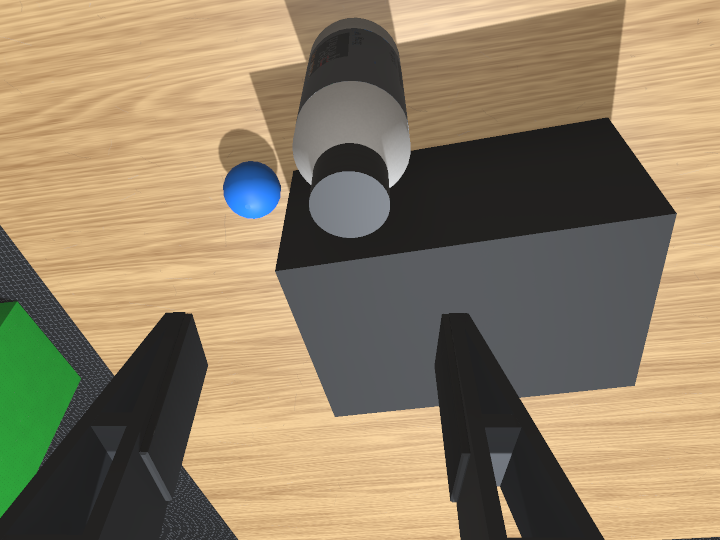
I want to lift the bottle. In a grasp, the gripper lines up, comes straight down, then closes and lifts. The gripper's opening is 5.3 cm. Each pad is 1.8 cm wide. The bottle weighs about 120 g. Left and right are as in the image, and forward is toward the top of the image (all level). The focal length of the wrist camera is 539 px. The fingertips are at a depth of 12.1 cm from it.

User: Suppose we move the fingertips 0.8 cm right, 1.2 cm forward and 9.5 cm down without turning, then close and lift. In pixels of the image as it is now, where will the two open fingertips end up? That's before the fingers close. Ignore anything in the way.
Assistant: (281, 100) and (438, 100)

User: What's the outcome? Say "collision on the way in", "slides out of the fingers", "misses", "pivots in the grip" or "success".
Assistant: misses

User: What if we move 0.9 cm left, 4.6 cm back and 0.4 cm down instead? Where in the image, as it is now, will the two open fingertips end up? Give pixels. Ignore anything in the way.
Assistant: (203, 434) and (388, 435)

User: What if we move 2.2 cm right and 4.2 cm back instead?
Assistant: (312, 439) and (504, 440)

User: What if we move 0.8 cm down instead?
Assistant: (208, 314) and (434, 315)

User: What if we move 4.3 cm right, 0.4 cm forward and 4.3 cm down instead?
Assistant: (386, 213) and (578, 213)

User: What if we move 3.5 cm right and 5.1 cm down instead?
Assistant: (357, 207) and (538, 207)

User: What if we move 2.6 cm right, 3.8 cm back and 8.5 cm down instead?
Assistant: (336, 235) and (473, 236)

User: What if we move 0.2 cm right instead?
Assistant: (208, 339) and (445, 340)
